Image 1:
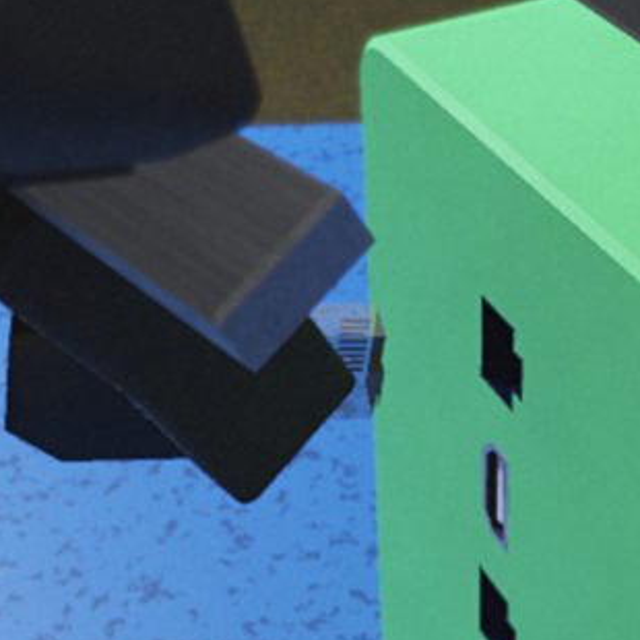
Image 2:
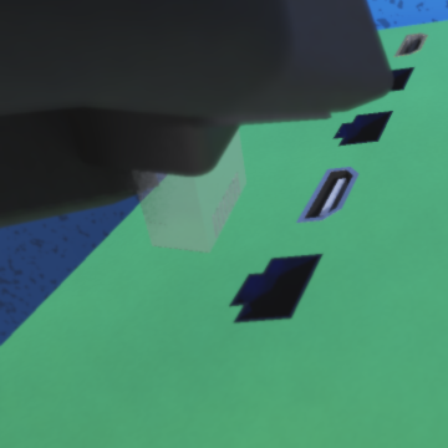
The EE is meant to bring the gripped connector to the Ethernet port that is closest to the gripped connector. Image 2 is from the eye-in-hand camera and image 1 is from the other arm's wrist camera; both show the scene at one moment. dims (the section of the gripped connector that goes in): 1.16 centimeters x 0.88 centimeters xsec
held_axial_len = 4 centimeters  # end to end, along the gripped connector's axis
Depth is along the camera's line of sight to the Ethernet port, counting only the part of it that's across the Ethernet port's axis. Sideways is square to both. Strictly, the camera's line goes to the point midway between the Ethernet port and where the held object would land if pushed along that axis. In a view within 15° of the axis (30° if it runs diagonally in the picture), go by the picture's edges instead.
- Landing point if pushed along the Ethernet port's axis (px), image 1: [504, 315]
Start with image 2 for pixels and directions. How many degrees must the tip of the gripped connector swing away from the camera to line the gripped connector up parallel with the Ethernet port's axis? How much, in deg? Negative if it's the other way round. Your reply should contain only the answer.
-18
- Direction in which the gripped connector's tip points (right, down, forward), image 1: [0.94, 0.06, 0.32]
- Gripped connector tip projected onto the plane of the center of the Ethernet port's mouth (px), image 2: [249, 323]
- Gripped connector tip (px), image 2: [202, 213]
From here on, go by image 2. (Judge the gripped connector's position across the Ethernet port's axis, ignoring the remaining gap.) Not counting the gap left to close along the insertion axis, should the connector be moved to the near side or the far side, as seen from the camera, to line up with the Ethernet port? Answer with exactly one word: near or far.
far
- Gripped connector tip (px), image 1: [375, 361]
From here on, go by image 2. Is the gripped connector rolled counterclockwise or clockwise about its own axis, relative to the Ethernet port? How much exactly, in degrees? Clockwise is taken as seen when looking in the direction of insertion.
Counterclockwise, 1 degree
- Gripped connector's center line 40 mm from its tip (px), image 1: [11, 362]
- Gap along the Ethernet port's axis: 17.6 mm
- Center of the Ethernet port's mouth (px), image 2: [280, 286]
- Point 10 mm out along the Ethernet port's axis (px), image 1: [426, 379]
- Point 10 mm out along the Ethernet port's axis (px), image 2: [258, 228]
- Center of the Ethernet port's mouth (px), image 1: [497, 353]
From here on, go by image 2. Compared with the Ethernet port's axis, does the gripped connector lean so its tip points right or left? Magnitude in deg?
Left, 8 degrees
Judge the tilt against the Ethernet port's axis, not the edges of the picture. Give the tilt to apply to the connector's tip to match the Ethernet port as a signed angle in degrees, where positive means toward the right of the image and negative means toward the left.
+8°
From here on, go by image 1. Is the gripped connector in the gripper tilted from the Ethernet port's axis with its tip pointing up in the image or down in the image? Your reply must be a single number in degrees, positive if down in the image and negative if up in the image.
19
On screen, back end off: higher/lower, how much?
Higher, 19°
